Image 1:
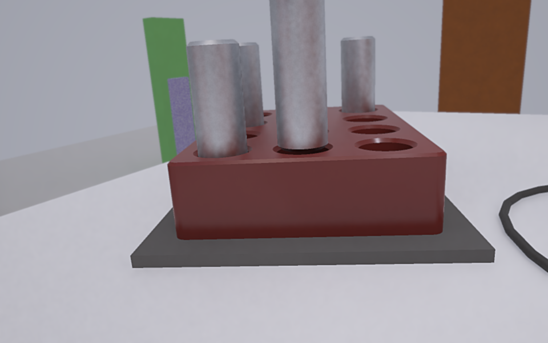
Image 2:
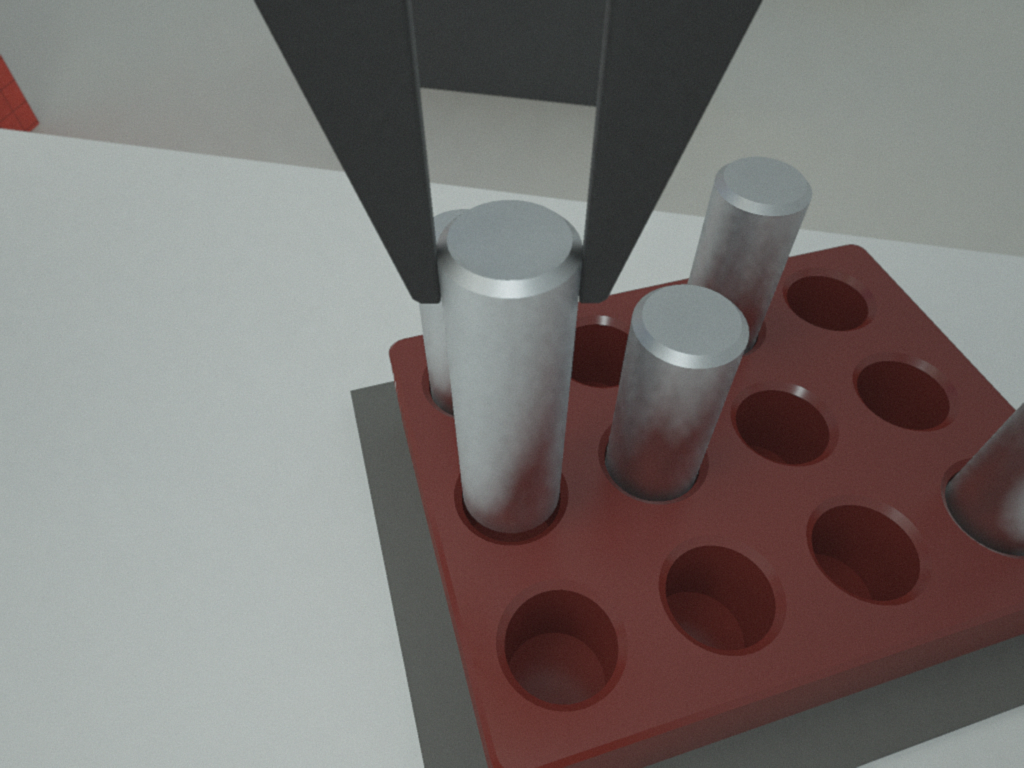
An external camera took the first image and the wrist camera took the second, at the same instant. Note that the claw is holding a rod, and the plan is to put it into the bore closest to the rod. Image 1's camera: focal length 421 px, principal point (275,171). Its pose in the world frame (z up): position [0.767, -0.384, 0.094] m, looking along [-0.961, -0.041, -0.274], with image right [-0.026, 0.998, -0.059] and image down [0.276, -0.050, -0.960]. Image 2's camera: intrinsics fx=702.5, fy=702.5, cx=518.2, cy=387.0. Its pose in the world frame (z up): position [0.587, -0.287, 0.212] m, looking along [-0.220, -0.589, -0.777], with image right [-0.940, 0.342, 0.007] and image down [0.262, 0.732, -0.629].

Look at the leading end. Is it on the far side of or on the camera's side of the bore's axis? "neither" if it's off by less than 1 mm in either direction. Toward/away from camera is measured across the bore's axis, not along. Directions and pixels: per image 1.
neither
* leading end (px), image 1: (302,147)
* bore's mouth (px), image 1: (302,147)
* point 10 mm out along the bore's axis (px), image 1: (301,128)
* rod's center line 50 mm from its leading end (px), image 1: (298,45)
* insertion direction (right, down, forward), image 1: [0.06, 0.96, 0.27]
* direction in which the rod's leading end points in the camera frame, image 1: [0.06, 0.96, 0.28]
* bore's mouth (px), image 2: (511,493)
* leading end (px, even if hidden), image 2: (511,493)
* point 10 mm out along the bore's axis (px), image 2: (511,473)
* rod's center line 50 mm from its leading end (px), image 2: (510,374)
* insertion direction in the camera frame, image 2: [-0.01, 0.63, 0.78]
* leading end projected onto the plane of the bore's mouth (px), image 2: (511,493)
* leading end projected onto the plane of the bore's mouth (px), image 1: (302,147)
